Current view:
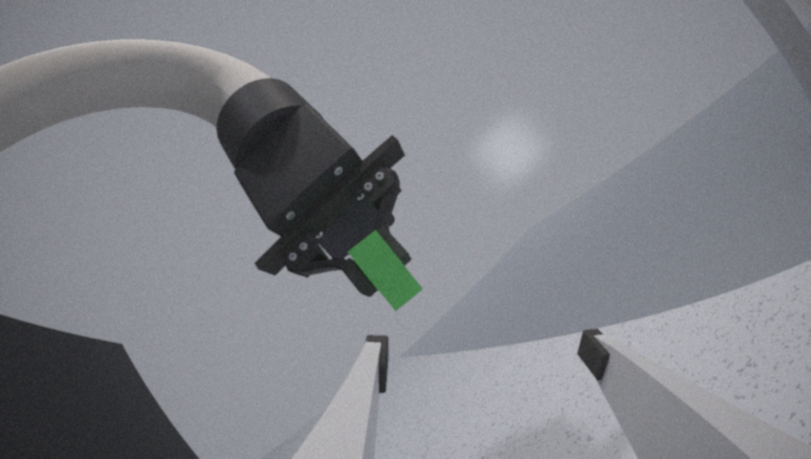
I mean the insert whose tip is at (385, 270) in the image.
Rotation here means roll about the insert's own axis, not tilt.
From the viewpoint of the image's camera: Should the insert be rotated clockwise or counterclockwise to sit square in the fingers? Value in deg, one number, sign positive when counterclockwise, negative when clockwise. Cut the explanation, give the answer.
3.5
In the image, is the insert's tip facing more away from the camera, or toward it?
toward
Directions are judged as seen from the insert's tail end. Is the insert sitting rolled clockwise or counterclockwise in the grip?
counterclockwise
